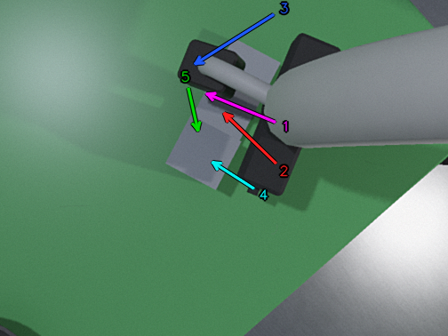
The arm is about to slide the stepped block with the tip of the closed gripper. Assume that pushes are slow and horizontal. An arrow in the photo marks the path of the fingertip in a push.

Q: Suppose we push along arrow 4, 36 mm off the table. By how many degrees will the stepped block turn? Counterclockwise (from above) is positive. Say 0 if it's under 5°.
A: -10
